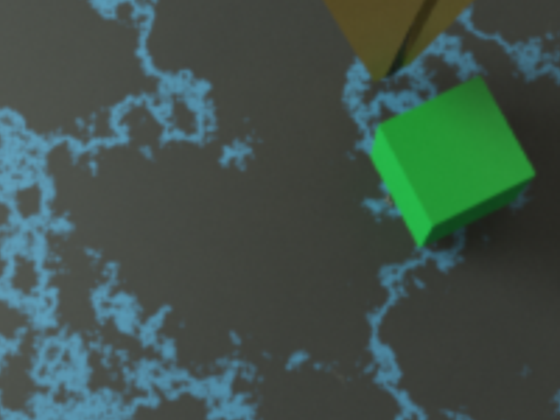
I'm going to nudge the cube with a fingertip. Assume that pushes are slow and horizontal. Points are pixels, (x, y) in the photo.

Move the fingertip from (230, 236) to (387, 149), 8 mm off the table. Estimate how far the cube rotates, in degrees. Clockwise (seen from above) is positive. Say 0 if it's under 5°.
24
